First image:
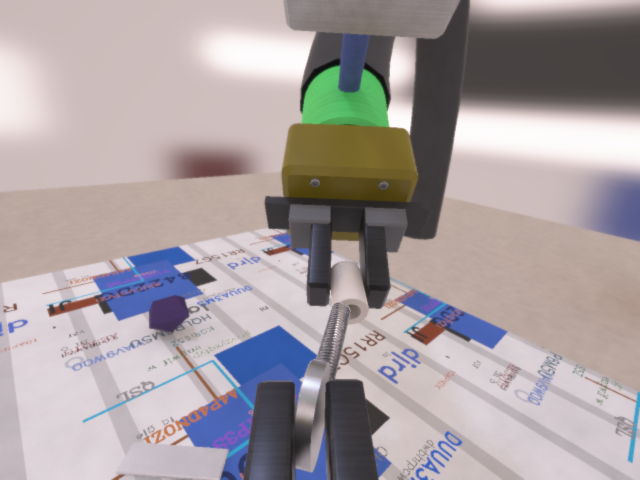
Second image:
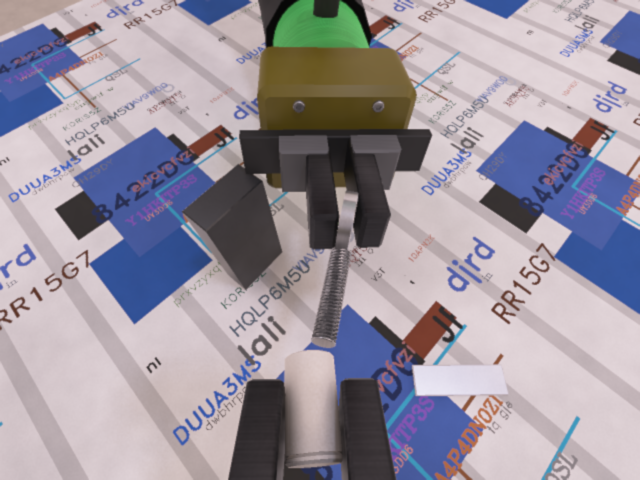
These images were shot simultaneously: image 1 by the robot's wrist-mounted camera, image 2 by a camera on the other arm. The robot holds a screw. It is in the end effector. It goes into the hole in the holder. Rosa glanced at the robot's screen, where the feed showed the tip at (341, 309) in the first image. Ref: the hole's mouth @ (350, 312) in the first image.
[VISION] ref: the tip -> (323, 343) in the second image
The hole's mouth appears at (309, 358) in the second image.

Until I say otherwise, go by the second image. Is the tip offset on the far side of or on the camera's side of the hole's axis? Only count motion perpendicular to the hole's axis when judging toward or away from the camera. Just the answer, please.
Camera's side
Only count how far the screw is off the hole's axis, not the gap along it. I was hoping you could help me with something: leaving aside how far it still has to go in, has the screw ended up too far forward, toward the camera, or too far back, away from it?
forward
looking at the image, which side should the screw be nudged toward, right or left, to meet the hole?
left
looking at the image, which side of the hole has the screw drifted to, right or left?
right
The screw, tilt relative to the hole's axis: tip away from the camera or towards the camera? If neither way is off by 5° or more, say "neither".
neither
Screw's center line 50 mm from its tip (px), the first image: (309, 427)
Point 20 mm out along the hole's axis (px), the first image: (357, 350)
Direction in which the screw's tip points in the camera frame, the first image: [0.24, -0.48, 0.84]
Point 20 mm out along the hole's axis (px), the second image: (306, 300)
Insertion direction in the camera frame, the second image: [0.07, 0.79, -0.61]
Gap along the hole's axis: 2.9 mm
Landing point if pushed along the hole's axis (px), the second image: (323, 352)
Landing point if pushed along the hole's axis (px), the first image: (340, 304)
